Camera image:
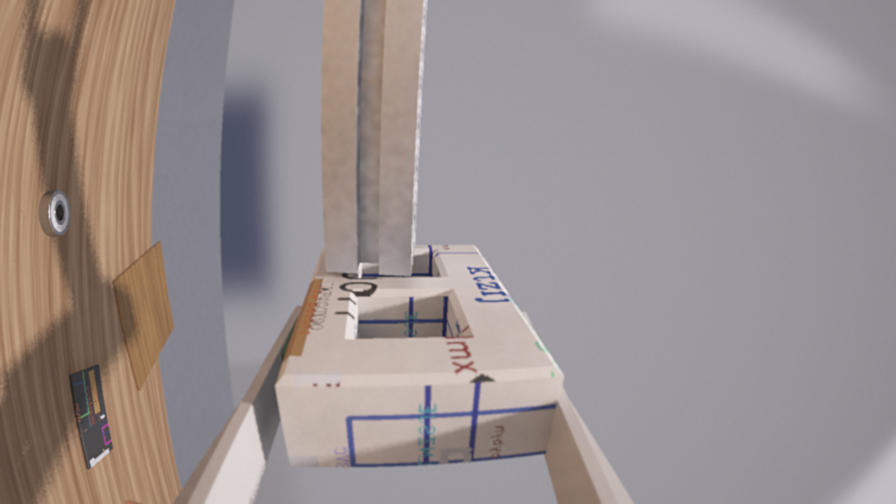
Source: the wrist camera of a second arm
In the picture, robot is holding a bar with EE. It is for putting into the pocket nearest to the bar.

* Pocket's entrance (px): [398, 261]
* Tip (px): [373, 255]
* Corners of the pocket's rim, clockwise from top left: [361, 250], [433, 250], [442, 275], [358, 275]
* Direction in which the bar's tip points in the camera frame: [-0.06, 0.91, 0.41]
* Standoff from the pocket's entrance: 4 mm
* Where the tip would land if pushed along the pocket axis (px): [373, 266]

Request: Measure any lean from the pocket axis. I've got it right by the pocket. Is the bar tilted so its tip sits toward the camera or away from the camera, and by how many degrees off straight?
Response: Tip away from the camera, 7°

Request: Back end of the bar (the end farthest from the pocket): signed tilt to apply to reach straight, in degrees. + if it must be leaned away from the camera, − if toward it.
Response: 7°

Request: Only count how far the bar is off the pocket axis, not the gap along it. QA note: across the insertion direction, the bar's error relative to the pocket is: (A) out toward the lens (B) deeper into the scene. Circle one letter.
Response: A

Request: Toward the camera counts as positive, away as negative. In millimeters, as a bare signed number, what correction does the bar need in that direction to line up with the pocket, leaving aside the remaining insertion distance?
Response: -6

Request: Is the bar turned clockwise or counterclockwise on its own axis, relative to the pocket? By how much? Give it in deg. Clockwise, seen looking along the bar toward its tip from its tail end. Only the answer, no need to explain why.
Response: Clockwise, 7 degrees

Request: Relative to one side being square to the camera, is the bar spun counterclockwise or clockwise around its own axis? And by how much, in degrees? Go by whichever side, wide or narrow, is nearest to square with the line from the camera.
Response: Clockwise, 7 degrees

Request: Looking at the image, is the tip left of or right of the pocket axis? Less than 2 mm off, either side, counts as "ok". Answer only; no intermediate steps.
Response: Left

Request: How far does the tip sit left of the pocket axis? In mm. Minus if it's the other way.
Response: 10
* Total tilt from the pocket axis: 7 degrees
